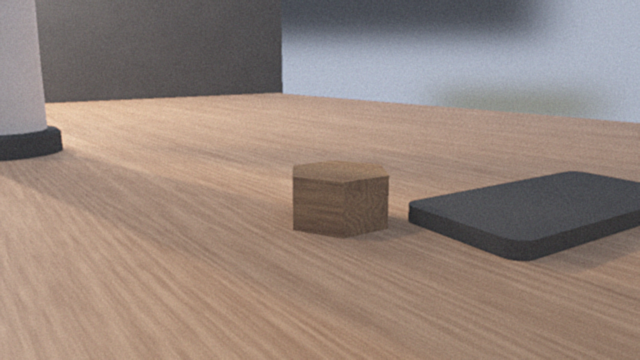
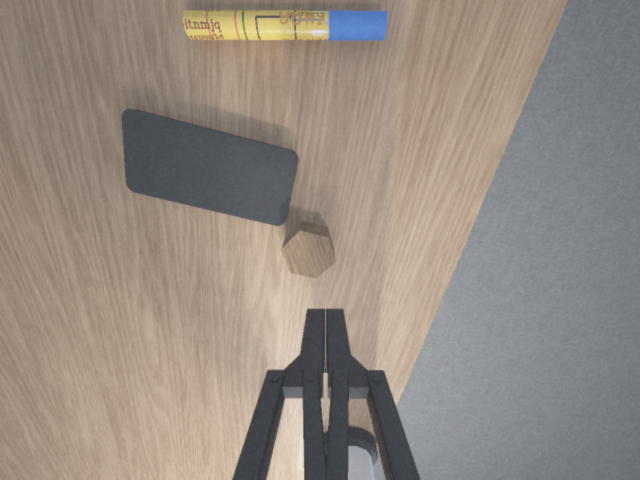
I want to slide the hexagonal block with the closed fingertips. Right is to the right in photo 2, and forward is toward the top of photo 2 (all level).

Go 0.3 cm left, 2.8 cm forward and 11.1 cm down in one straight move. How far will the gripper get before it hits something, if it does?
All the way
